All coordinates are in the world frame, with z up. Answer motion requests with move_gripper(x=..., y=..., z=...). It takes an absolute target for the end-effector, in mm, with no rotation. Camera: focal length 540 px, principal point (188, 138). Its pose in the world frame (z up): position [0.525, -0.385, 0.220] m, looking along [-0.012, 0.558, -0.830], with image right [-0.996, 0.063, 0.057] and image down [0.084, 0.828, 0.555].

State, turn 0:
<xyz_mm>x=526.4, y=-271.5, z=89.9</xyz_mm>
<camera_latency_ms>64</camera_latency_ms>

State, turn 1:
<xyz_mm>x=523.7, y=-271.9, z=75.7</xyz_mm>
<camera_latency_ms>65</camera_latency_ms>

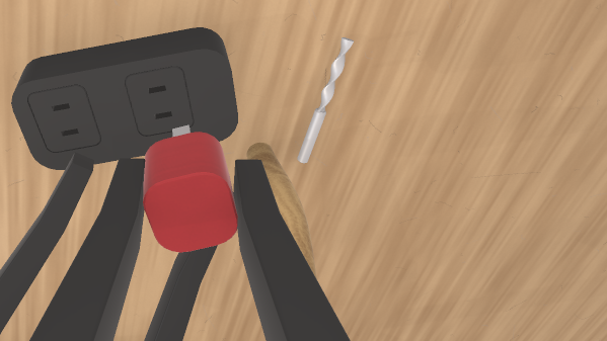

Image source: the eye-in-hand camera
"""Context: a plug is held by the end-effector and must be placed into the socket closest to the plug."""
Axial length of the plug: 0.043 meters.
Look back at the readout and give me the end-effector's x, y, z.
x=523.7, y=-271.9, z=75.7

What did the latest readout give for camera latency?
65 ms

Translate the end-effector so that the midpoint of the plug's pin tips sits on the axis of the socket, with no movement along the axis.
move_gripper(x=532.6, y=-273.3, z=75.7)
